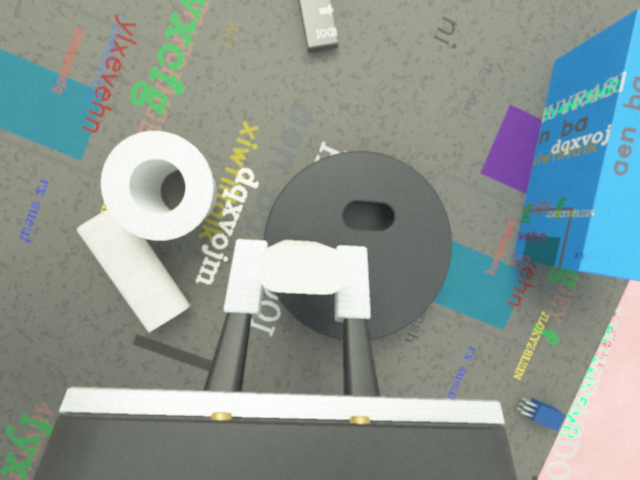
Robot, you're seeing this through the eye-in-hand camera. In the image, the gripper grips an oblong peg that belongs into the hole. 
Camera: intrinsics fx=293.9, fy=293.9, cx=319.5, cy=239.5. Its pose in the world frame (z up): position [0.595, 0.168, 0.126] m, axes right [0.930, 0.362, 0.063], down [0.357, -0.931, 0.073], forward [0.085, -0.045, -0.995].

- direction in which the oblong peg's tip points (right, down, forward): [-0.08, -0.02, 1.00]
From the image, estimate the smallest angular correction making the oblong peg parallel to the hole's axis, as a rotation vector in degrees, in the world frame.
[3, 0, 0]
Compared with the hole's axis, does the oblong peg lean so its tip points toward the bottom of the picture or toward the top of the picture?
down
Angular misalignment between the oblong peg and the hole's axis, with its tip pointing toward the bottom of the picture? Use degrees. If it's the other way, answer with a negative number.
3
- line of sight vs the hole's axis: 13 degrees
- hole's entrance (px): (369, 216)
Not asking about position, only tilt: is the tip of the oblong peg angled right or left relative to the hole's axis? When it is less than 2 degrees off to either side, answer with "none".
none
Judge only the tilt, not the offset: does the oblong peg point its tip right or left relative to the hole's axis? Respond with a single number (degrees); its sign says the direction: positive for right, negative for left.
-1
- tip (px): (299, 254)
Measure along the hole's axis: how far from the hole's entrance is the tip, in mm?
Can't tell exactly from nearly end-on: roughly 0 to 15 mm. A look from the side would help.
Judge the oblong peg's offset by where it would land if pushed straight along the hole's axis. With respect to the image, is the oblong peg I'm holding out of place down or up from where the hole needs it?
down
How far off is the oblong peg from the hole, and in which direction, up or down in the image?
19 mm down
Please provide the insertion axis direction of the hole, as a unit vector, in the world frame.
[0.00, 0.00, -1.00]
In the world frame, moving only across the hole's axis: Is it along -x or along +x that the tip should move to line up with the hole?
+x
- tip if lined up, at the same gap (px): (372, 216)
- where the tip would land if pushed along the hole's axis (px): (299, 252)
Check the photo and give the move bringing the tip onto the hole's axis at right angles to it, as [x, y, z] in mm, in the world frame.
[27.3, 31.1, 0.0]
